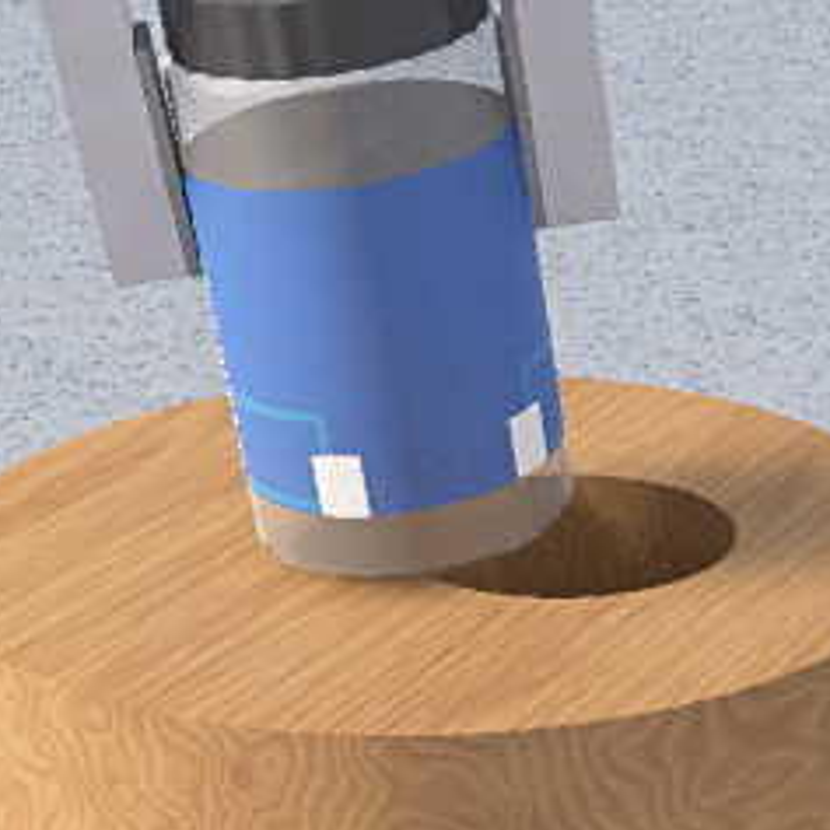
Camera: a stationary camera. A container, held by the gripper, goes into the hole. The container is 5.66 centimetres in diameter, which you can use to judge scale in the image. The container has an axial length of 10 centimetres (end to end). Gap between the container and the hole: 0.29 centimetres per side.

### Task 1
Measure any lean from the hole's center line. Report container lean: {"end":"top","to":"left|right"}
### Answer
{"end":"top","to":"left"}
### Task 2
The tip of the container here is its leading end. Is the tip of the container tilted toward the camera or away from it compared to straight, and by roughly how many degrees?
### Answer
Away from the camera, 3°
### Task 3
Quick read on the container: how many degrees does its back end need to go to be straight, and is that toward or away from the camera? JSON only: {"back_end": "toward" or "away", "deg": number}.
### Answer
{"back_end": "away", "deg": 3}
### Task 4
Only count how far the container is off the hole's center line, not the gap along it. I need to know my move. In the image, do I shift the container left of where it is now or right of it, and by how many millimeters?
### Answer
Right of it, 26.3 mm
